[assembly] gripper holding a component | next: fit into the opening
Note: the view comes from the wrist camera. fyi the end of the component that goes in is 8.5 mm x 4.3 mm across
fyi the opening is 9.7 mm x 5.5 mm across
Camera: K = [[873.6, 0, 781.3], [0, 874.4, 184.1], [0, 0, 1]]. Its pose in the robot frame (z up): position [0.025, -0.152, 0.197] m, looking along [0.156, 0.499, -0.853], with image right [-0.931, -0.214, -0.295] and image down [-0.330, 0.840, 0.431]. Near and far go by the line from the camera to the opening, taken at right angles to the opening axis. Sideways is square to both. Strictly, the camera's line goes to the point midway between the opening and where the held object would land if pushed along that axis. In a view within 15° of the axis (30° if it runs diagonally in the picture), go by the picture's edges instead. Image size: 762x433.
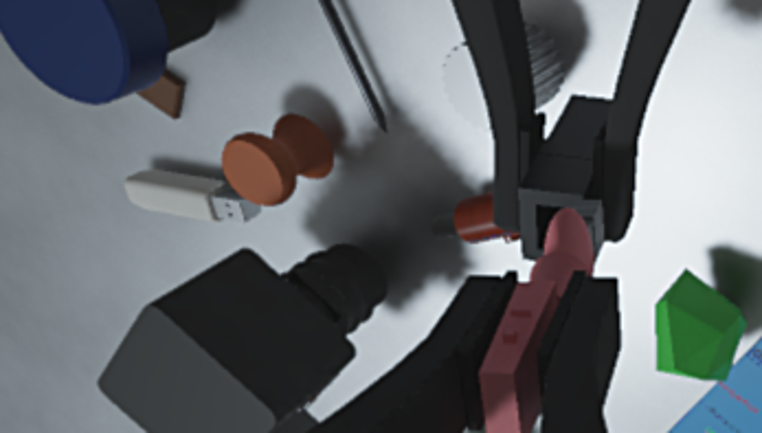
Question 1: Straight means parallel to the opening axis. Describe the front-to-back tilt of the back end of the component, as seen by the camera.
Leaning toward the camera

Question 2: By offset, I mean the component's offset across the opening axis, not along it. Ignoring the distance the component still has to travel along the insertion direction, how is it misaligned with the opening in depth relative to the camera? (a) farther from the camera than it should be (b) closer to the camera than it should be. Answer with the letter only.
b

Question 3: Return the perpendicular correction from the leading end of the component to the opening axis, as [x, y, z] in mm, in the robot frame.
[6.8, 4.3, 2.0]

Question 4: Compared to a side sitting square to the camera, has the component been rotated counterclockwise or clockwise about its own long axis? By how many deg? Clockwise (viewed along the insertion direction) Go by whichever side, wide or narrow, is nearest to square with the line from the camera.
Counterclockwise, 26.3°

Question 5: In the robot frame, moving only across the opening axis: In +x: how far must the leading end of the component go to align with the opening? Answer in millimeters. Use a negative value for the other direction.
+7

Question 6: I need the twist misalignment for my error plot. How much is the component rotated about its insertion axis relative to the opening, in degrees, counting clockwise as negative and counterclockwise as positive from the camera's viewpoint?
5.9°

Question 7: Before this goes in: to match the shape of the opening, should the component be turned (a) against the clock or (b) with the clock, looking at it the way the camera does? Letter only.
b

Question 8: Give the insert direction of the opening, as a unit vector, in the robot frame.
[0.28, 0.00, -0.96]

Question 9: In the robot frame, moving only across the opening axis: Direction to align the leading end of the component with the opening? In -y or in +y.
+y

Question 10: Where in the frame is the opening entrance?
[551, 228]

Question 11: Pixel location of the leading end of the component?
[591, 220]

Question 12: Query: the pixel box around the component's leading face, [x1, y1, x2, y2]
[578, 199, 604, 241]

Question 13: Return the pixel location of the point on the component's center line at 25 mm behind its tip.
[559, 288]

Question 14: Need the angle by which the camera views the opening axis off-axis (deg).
36.7°

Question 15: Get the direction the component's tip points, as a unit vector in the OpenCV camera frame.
[-0.01, -0.37, 0.93]

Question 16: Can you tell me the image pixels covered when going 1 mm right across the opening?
5.6

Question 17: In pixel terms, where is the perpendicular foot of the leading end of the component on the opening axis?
[549, 232]

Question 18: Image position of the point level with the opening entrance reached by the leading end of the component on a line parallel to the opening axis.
[593, 217]

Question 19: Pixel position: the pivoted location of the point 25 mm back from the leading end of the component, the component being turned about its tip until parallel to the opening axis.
[557, 308]
